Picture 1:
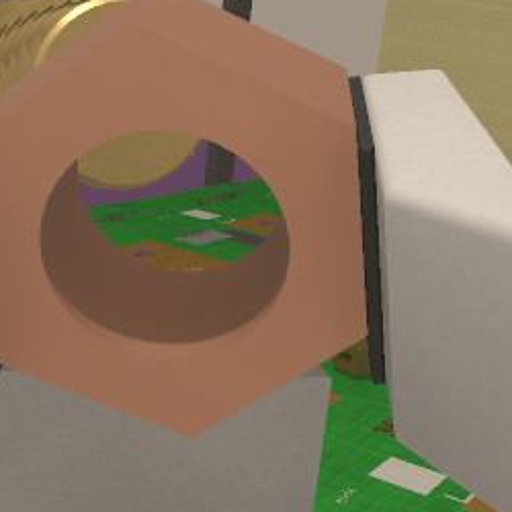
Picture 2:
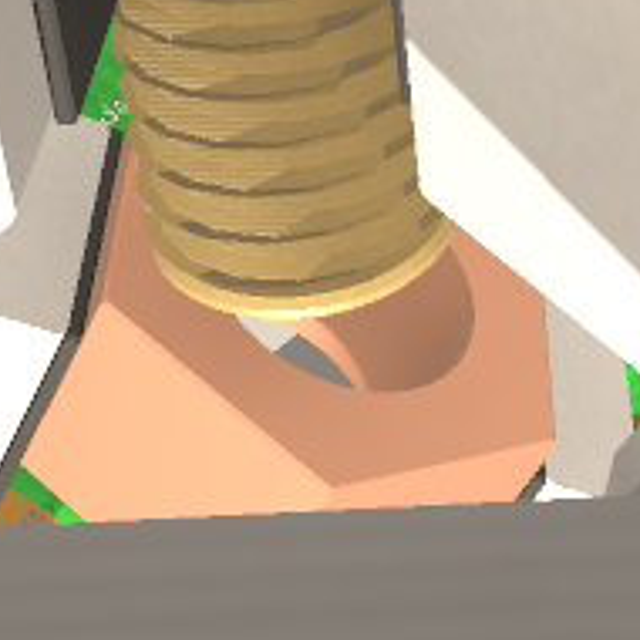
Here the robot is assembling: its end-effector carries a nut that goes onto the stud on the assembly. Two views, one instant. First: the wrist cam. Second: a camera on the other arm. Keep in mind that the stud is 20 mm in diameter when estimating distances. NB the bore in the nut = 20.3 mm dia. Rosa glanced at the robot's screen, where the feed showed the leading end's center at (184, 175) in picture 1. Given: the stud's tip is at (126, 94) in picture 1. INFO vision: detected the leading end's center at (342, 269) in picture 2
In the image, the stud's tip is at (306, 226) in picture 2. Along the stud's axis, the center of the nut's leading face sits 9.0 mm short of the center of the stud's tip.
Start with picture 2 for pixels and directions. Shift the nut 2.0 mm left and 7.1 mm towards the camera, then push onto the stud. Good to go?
No. Tilt the nut's rear end 28 deg right and 12 deg towards the camera, pivoting on its leading end. Then make that move, and slide it straight on.

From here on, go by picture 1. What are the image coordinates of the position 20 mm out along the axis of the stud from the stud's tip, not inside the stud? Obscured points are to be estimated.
(206, 112)

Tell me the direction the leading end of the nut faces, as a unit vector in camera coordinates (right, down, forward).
[0.01, -0.45, 0.89]

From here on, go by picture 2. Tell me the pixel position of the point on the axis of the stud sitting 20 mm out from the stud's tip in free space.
(337, 468)

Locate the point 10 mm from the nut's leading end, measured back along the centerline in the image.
(287, 360)

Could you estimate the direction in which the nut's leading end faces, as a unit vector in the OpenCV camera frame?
[0.41, -0.76, -0.51]

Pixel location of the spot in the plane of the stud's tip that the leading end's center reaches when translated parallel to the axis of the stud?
(329, 160)

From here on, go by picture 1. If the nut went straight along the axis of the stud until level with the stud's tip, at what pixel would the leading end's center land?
(150, 163)

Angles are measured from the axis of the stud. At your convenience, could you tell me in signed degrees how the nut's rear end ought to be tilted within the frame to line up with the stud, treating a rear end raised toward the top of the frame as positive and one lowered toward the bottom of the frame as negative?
+20°

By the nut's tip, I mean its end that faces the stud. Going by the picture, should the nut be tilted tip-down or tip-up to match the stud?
tip-down
